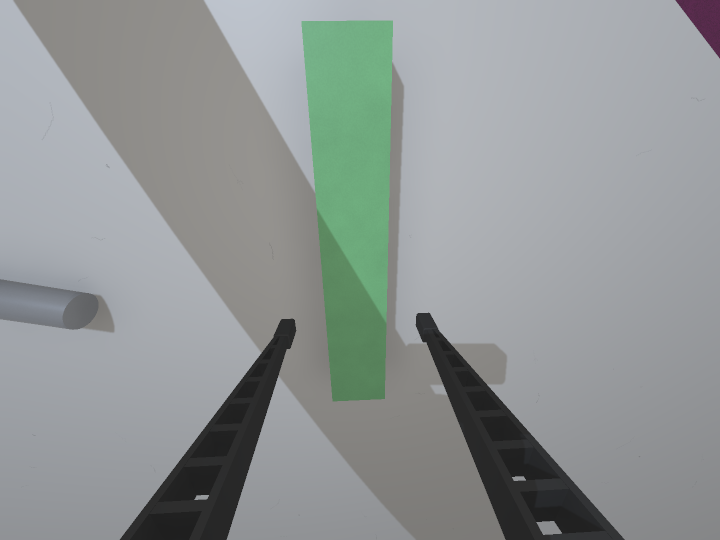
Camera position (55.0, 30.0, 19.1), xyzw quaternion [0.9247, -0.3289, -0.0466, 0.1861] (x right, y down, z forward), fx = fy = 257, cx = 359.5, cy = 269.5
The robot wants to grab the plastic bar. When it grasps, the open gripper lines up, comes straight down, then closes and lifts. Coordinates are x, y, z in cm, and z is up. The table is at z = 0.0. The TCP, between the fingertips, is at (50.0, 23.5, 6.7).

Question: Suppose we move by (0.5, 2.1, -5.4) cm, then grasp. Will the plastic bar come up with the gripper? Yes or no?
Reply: Yes

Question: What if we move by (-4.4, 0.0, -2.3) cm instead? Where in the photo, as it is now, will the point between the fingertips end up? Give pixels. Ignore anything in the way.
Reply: (305, 338)

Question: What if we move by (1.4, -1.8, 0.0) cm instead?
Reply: (395, 329)
